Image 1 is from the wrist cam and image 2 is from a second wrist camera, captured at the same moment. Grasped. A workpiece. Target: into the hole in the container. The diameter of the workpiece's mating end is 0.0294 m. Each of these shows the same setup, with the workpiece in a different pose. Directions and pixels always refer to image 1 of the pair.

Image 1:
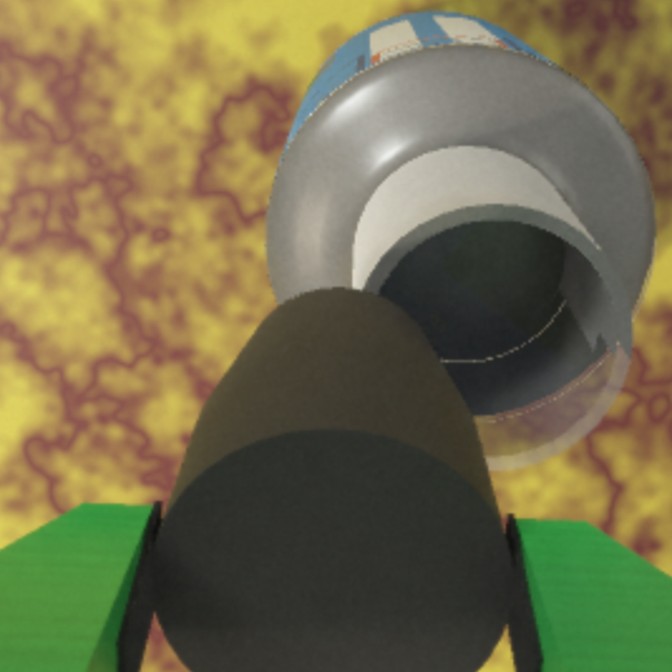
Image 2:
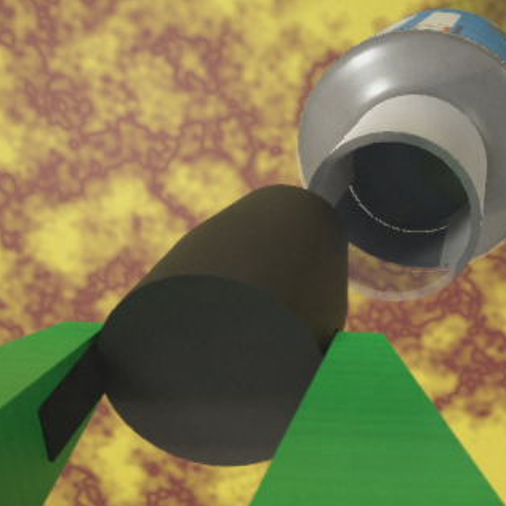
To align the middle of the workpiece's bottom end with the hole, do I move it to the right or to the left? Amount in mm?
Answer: 18.3 mm right

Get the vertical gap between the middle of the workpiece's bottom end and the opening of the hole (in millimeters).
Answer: 6.9

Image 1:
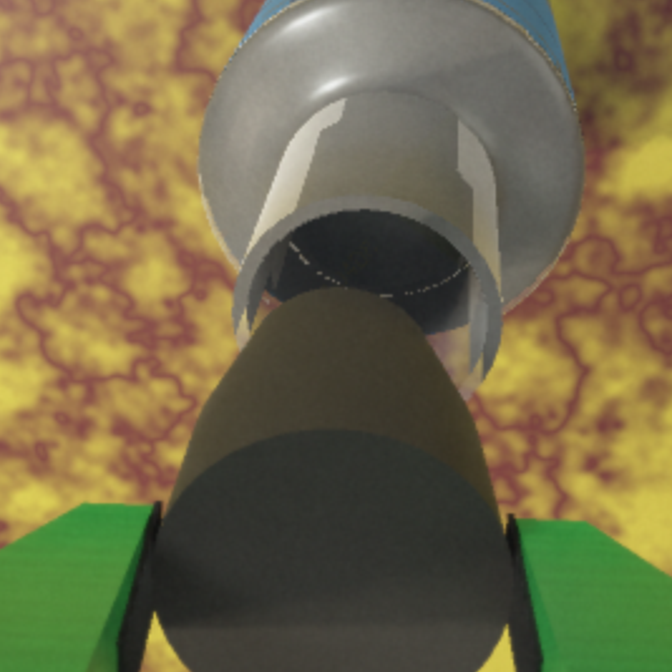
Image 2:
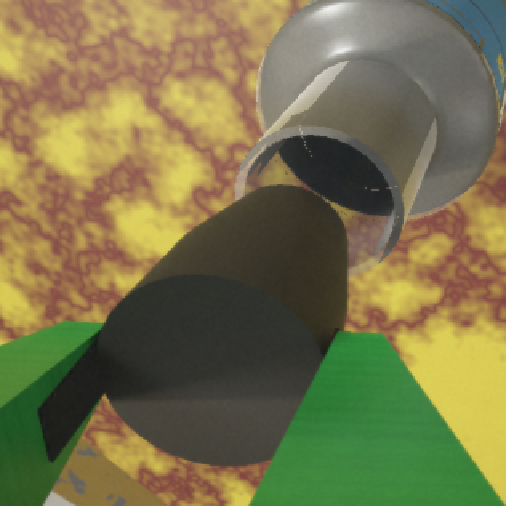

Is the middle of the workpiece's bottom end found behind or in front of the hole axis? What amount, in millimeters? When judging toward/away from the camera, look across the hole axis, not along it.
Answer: 0.9 mm behind

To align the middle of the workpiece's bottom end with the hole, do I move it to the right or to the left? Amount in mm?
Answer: 2.1 mm right

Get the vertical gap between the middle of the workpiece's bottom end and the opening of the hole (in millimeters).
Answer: 12.6
